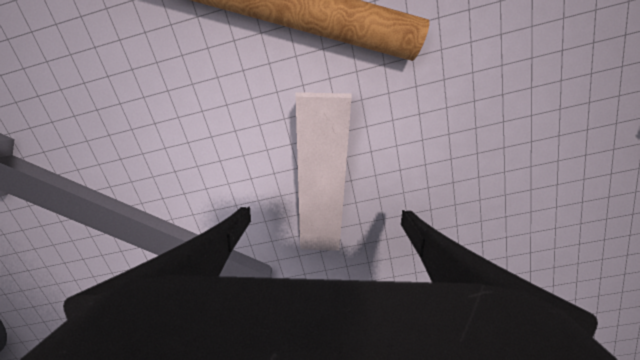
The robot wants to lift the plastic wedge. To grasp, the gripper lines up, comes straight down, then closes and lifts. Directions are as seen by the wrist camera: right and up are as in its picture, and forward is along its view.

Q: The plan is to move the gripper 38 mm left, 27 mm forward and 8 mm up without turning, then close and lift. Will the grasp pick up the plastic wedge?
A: No
